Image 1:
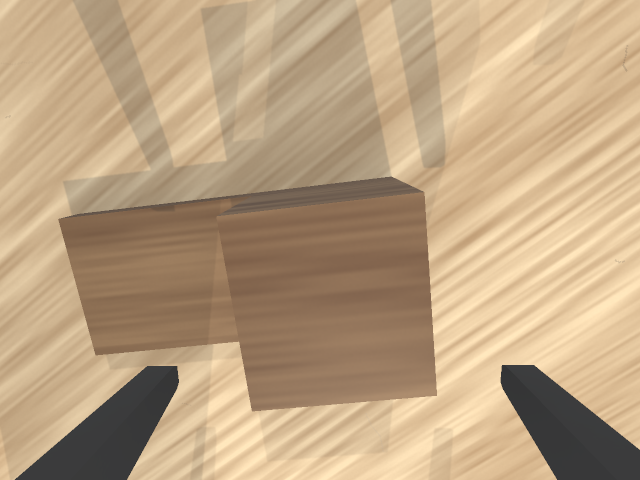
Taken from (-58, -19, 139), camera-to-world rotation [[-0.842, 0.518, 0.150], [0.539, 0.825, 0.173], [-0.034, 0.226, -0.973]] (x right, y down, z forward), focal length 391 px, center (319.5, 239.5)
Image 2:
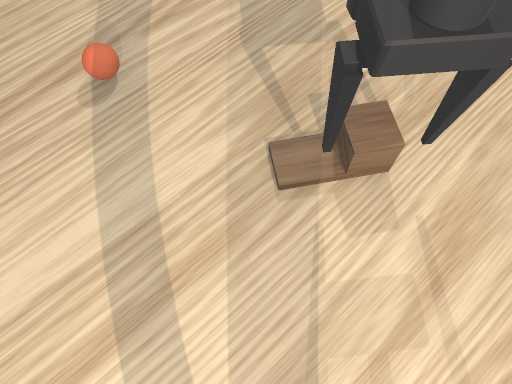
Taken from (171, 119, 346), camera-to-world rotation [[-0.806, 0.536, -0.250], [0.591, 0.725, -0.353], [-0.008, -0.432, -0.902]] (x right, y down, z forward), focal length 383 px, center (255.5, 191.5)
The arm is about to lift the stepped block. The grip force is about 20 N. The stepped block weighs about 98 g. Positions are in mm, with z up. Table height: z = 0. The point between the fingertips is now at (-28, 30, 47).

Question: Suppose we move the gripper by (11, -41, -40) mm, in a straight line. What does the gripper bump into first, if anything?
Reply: The stepped block
